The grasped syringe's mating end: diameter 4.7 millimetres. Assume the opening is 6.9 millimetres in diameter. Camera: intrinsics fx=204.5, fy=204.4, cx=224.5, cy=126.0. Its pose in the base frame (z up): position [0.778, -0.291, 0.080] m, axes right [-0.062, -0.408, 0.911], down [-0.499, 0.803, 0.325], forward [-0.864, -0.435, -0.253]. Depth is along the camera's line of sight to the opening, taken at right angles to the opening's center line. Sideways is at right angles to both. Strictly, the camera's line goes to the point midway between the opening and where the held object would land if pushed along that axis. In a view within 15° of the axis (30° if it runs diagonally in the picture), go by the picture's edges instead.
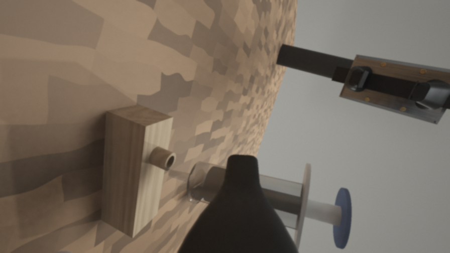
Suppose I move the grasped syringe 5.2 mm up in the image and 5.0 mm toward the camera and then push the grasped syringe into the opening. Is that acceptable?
No. Tilt the grasped syringe's back end 8.6° down in the image and 8.0° away from the camera, pivoting on its tip. Then make that move, and slide it straight in.
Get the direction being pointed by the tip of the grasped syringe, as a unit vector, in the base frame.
[-0.16, 0.12, -0.98]
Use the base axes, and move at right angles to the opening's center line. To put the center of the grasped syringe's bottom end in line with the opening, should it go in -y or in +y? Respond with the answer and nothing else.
-y
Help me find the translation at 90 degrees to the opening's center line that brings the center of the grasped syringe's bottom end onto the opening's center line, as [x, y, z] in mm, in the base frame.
[5.9, -4.3, 0.0]
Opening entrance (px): (170, 161)
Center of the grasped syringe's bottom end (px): (170, 173)
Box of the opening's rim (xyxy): [166, 155, 174, 168]
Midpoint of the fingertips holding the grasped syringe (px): (241, 184)
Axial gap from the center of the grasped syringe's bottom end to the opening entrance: 0.5 mm
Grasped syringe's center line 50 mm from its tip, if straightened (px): (259, 213)
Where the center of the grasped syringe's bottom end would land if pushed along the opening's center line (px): (169, 172)
